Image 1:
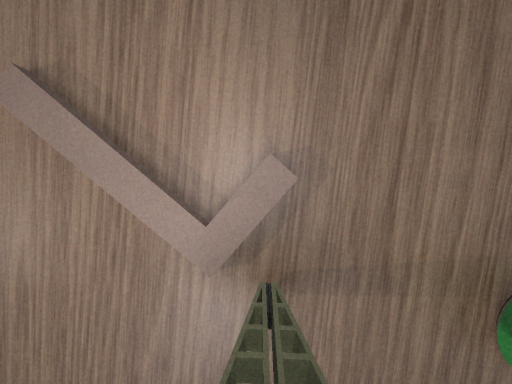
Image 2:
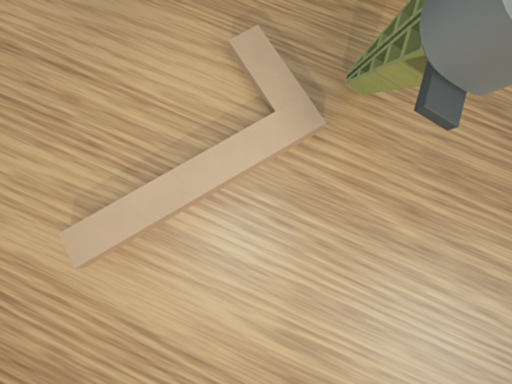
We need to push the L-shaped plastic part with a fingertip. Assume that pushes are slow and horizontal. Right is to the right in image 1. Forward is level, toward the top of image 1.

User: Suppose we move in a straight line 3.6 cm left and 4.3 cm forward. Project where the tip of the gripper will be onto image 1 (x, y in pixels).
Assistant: (209, 223)

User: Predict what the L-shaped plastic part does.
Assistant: It slides along with almost no turn.

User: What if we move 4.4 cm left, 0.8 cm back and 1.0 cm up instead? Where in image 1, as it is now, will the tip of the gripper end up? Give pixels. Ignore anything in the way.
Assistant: (193, 312)

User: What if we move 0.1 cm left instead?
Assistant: (265, 290)

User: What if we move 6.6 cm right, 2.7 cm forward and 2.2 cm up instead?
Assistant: (395, 262)
